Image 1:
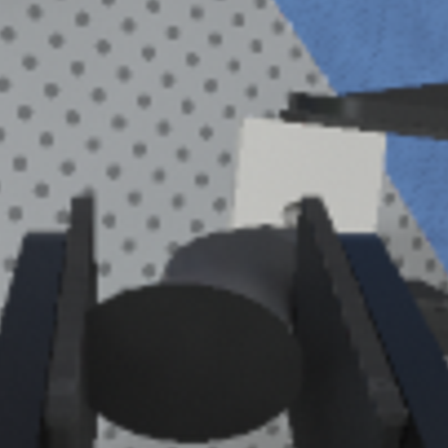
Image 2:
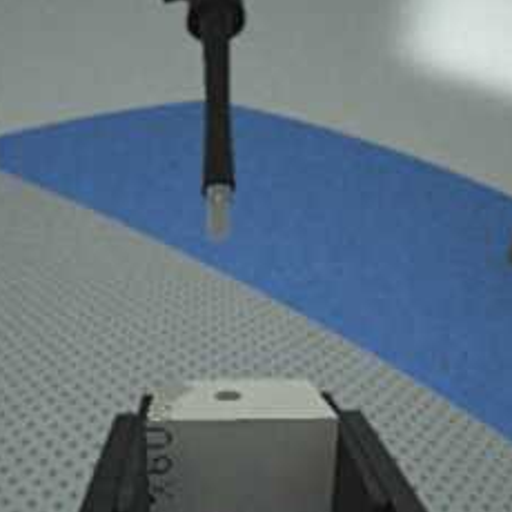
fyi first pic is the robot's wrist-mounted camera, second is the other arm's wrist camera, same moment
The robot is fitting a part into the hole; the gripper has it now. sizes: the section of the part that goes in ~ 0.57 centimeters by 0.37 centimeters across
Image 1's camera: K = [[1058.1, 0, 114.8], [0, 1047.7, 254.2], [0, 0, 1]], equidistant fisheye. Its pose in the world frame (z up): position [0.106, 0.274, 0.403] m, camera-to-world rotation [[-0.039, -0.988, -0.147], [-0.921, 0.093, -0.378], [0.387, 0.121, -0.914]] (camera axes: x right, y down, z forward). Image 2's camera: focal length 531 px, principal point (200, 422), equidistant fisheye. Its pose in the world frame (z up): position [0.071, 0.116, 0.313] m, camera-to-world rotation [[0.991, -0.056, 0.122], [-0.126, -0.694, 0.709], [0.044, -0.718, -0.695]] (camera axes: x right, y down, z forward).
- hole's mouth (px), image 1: (301, 216)
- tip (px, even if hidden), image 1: (274, 238)
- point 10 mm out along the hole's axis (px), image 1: (308, 223)
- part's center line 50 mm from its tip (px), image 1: (234, 294)
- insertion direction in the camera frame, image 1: [0.06, -0.15, 0.99]
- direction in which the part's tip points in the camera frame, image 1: [0.22, -0.12, 0.97]
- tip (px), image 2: (218, 237)
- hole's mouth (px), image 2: (228, 395)
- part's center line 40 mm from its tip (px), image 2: (216, 35)
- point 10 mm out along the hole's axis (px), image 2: (227, 334)
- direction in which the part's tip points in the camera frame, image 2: [0.01, 0.99, 0.15]
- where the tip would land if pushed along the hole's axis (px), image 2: (220, 386)
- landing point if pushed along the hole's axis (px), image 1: (261, 218)

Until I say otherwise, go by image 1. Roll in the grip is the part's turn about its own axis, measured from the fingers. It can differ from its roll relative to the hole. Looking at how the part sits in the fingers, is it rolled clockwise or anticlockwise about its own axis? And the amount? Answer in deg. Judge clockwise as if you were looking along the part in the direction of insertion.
Hard to tell from this view: somewhere between 24 degrees clockwise and 7 degrees anticlockwise. A closer look or another angle would help.

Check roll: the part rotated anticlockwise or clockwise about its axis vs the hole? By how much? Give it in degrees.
Unclear from this view: probably between 9 degrees clockwise and 22 degrees anticlockwise. I'd look again from closer, or from another side.

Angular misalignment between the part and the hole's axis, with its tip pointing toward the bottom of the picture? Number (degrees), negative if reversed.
1

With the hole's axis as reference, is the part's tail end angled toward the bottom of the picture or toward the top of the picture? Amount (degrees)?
up, 1 degree
